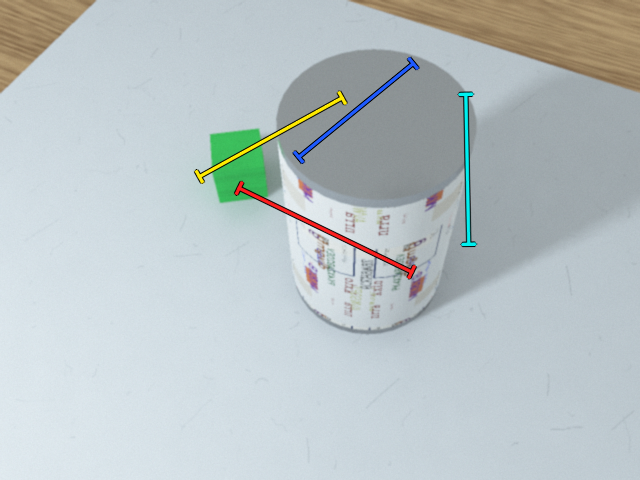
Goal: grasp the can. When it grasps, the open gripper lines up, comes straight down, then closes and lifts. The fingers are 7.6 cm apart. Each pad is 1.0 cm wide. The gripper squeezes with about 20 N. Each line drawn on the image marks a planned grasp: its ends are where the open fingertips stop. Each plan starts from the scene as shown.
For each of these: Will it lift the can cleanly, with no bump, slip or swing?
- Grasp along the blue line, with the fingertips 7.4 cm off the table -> No.
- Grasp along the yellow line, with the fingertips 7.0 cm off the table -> No.
